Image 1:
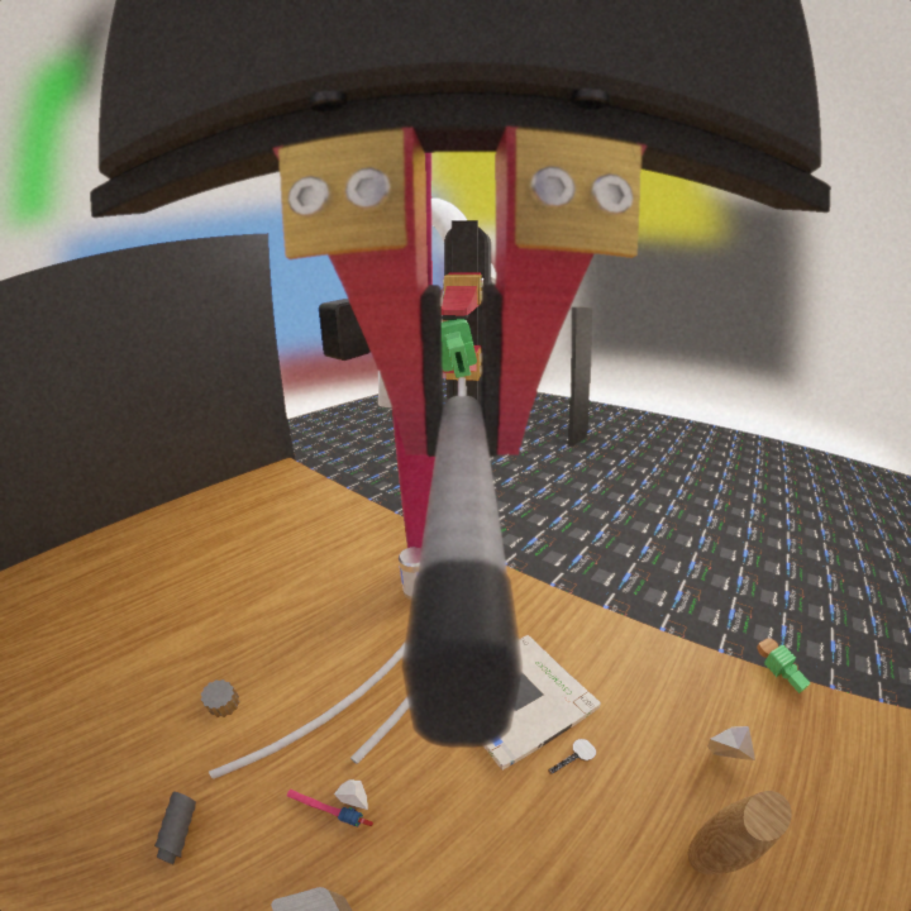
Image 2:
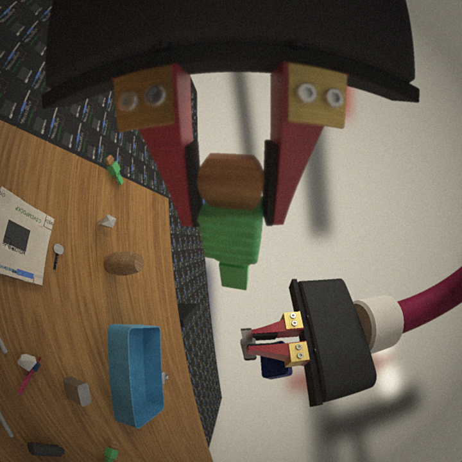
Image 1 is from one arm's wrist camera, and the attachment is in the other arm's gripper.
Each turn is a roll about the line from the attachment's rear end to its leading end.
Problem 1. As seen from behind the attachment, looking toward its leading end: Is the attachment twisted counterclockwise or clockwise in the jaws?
clockwise
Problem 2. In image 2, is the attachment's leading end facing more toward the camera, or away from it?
away
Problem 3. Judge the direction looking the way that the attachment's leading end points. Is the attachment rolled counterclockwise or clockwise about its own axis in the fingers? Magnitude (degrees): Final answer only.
12.6° clockwise
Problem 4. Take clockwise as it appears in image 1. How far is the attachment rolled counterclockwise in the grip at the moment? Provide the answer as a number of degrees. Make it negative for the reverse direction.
12.6
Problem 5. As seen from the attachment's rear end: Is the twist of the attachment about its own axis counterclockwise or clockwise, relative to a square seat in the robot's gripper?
clockwise
